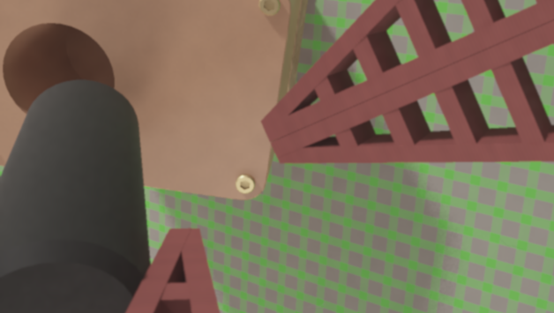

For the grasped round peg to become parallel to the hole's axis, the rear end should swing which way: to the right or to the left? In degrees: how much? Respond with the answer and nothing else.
left, 18 degrees

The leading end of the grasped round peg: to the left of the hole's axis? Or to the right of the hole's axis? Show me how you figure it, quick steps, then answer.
Leading end at (84, 126), hole at (59, 77)
Gap along the axis ≈ 13.3 mm
Pushed straight in, it lands at (104, 111)
Its miss has a component of 40.4 px to the right
Scale that way ≈ 3.98 px/mm
Offset = 40.4 / 3.98 = 10.2 mm
Answer: right

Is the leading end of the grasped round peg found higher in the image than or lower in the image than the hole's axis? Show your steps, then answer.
Leading end at (84, 126), hole at (59, 77)
Gap along the axis ≈ 13.3 mm
Pushed straight in, it lands at (104, 111)
Its miss has a component of 35.2 px toward the bottom of the picture
Scale that way ≈ 3.8 px/mm
Offset = 35.2 / 3.8 = 9.3 mm
Answer: lower

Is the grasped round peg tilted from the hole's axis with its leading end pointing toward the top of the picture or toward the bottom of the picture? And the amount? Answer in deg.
up, 3 degrees
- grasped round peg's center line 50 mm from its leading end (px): (68, 227)
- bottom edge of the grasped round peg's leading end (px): (90, 165)
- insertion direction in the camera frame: [-0.06, -0.29, 0.95]
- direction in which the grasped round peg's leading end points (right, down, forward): [-0.37, -0.33, 0.87]
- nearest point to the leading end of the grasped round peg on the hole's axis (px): (34, 89)
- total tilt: 18 degrees
